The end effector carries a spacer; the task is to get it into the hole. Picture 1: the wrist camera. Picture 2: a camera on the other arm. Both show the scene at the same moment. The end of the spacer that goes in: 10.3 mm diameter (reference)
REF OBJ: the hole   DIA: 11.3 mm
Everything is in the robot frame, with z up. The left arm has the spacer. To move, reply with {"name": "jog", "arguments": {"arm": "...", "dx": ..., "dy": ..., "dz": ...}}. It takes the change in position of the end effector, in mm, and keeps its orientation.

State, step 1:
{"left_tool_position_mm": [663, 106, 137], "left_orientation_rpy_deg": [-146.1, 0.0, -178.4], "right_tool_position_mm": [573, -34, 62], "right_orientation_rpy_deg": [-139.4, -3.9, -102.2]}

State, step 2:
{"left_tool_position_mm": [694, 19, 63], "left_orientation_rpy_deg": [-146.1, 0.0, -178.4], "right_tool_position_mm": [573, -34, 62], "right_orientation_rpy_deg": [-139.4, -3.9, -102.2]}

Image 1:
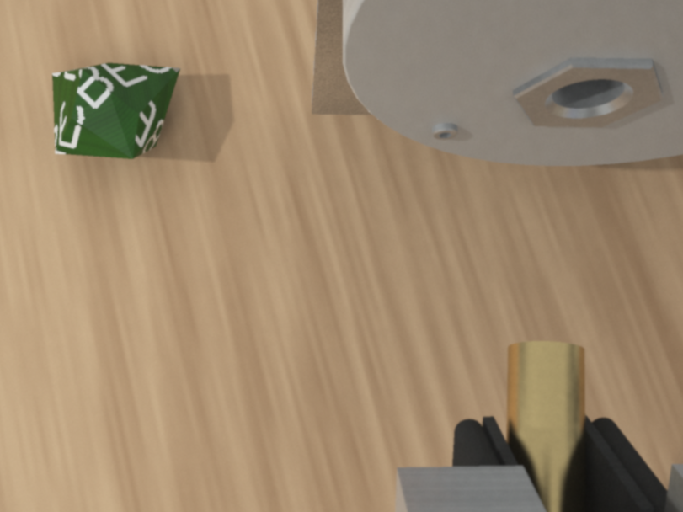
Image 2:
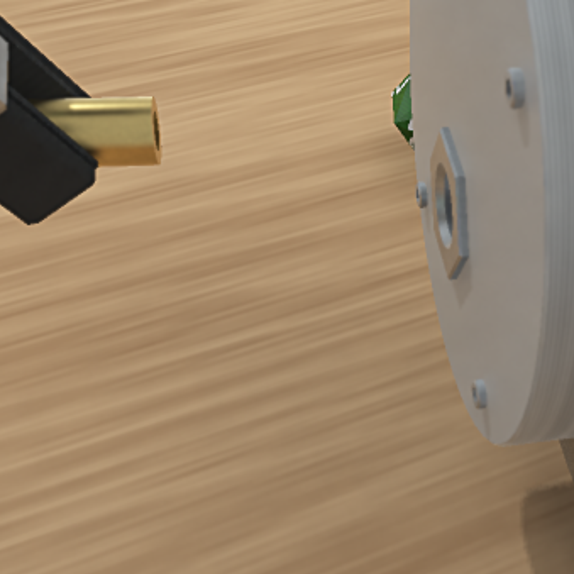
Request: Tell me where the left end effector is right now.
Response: [694, 19, 63]
